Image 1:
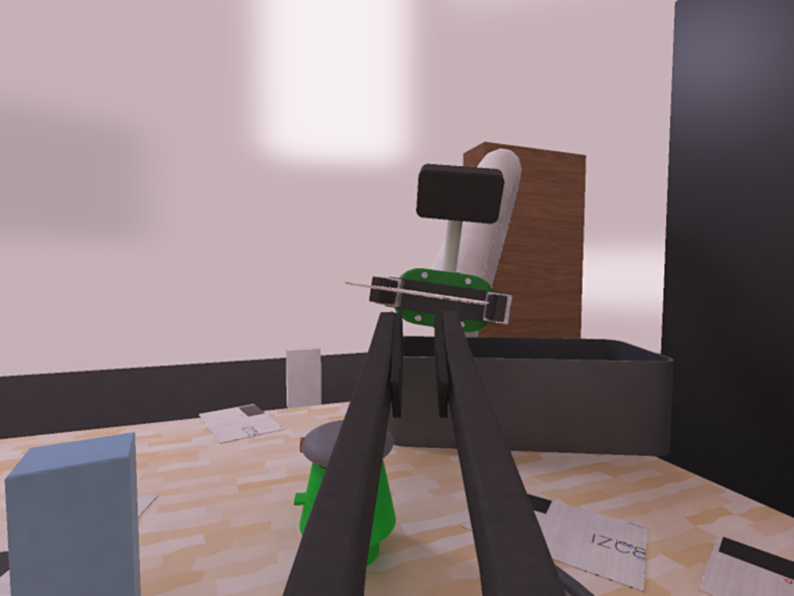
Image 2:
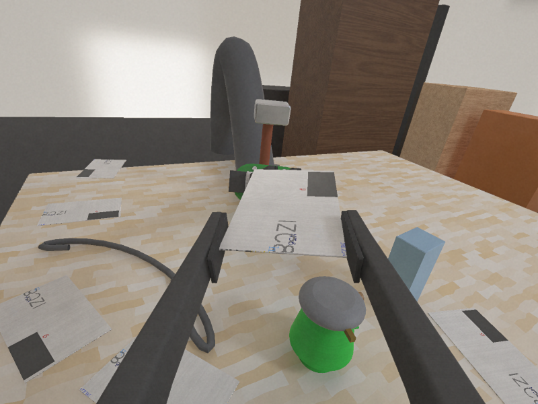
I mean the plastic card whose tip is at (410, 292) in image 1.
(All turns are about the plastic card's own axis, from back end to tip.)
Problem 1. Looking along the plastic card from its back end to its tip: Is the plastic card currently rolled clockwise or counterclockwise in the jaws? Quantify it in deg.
0 deg
